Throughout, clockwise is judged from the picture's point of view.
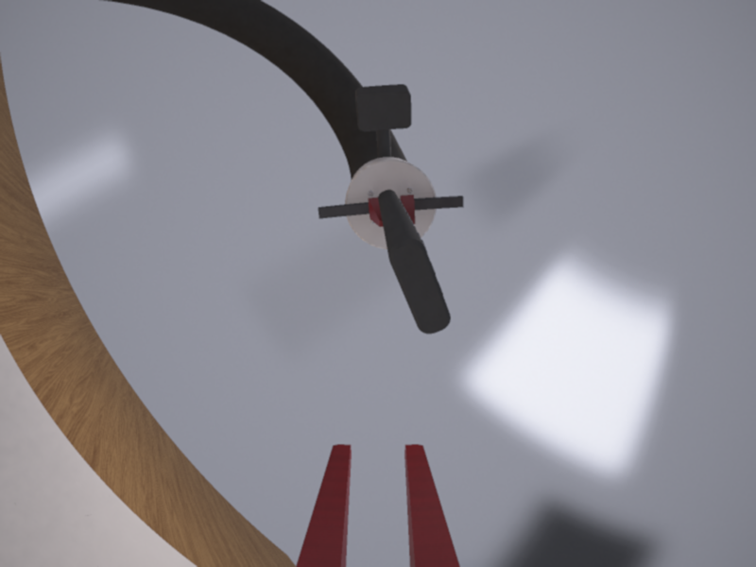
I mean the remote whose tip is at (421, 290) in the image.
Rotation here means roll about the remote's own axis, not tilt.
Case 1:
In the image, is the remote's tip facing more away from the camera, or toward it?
Toward

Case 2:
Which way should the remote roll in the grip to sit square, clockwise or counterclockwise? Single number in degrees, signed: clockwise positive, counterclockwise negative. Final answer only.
18
